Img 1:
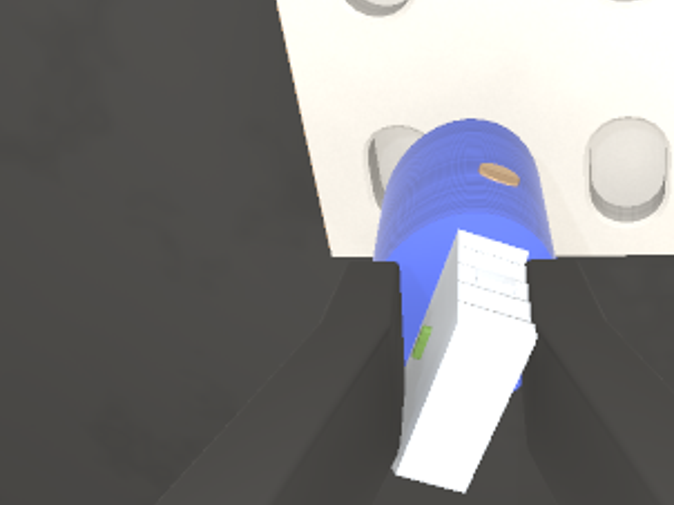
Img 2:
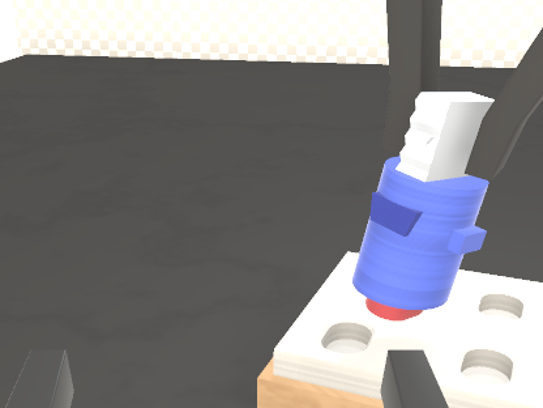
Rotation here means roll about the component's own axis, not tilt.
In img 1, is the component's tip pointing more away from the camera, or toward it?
away

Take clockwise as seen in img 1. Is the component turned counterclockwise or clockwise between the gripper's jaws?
clockwise
